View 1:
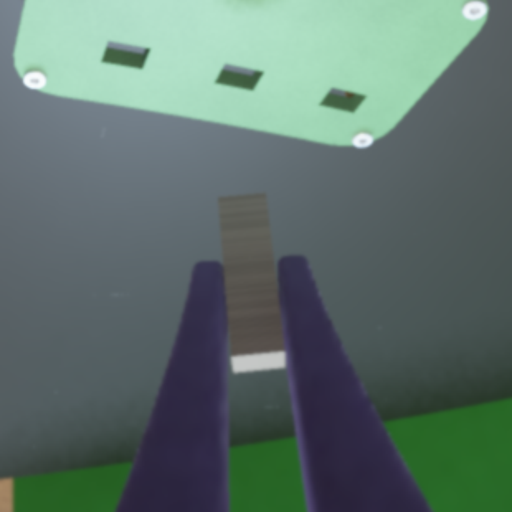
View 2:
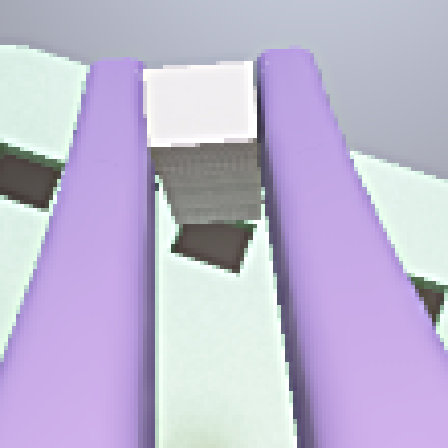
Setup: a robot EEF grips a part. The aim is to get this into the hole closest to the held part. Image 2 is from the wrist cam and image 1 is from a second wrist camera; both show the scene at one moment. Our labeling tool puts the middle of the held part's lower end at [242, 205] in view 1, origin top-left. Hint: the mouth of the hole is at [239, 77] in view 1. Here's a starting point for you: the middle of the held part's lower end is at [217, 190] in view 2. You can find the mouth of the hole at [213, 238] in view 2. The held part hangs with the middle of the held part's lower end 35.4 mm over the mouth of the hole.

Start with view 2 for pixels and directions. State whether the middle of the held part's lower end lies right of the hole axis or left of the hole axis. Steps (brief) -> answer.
Tip at [217, 190], hole at [213, 238]
Gap along the axis ≈ 35.4 mm
Pushed straight in, it lands at [221, 270]
Its miss has a component of 8.7 px right
Scale that way ≈ 8.03 px/mm
Offset = 8.7 / 8.03 = 1.1 mm
Final answer: right
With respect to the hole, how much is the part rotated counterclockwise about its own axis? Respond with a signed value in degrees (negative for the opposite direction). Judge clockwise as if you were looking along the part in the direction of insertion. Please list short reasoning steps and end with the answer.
Across its tip, its midline runs from [173, 194] to [260, 187]
Matched to the hole, that would run from [175, 177] to [258, 203]
So it's rolled about 23° counterclockwise
Final answer: +23
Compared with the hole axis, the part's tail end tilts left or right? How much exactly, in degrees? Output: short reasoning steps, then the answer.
Tip at [217, 190]
30 mm back along its center line: [201, 111]
If it were straight, that would be at [212, 89]
The difference has a component of 10.2 px left
At about 12.05 px/mm, that's 10.2 / 12.05 = 0.8 mm
Its tail end leans asin(0.8 / 30) = 2° that way, so its tip points right
Final answer: 2 degrees left
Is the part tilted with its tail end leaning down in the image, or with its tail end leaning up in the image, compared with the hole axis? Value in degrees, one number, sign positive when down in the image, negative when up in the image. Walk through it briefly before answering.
Tip at [217, 190]
30 mm back along its center line: [201, 111]
If it were straight, that would be at [212, 89]
The difference has a component of 21.6 px down in the image
At about 11.33 px/mm, that's 21.6 / 11.33 = 1.9 mm
Its tail end leans asin(1.9 / 30) = 4° that way, so its tip points up in the image
Final answer: +4
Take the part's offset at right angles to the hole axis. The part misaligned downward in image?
Yes
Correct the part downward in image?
No
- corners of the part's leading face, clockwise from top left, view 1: [217, 197], [265, 192], [266, 212], [220, 217]
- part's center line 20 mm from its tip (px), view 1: [252, 298]
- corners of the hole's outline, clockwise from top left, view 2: [187, 201], [256, 224], [239, 274], [169, 252]
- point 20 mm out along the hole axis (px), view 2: [210, 193]
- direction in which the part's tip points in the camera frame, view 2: [-0.03, 0.24, 0.97]
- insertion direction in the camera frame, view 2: [-0.05, 0.30, 0.95]
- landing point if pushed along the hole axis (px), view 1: [235, 64]
